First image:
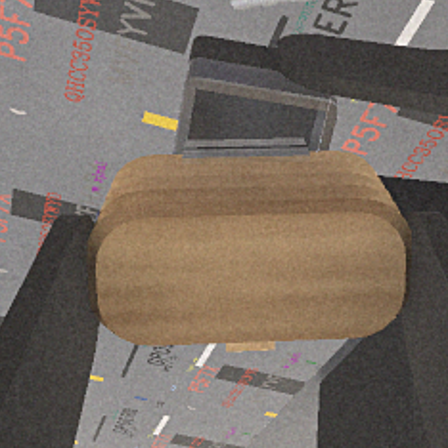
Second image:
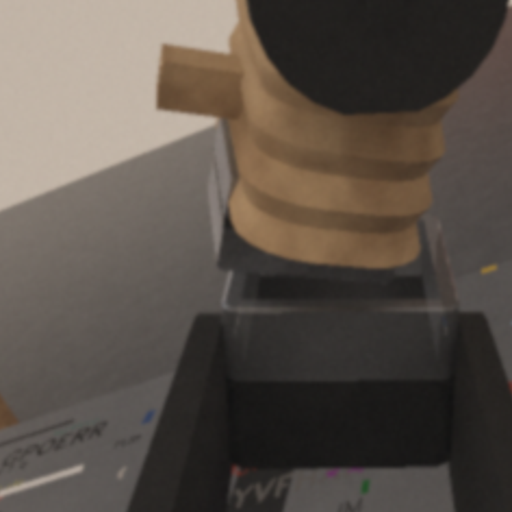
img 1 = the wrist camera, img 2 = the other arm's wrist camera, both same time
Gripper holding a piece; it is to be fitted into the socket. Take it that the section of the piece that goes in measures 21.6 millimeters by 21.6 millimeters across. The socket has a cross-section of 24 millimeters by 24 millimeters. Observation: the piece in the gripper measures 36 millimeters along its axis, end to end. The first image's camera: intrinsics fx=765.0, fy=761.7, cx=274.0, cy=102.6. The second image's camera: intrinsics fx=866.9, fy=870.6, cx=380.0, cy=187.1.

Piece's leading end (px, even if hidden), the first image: [245, 193]
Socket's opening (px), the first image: [249, 157]
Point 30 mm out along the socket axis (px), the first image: [249, 252]
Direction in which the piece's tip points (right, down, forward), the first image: [-0.07, -0.23, 0.97]
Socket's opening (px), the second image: [341, 254]
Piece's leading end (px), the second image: [293, 238]
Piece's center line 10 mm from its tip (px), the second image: [307, 168]
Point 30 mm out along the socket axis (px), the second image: [341, 28]
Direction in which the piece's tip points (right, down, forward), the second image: [-0.21, 0.91, 0.35]
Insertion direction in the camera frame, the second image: [-0.02, 0.93, 0.37]
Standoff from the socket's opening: 2.5 mm
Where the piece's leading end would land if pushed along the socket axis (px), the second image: [294, 256]
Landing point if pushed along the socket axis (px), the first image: [245, 186]
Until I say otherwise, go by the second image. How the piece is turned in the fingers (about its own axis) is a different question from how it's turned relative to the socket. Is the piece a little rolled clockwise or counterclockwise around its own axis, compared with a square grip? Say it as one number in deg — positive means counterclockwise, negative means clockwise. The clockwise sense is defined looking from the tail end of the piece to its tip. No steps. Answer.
0
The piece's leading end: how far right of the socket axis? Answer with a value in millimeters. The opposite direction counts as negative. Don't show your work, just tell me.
-6.2
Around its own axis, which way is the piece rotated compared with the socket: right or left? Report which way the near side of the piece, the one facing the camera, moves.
Right
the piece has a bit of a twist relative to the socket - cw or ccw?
ccw
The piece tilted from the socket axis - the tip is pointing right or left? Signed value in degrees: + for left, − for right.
11
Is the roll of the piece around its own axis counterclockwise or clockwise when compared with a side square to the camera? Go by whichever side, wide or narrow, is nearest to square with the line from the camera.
Counterclockwise
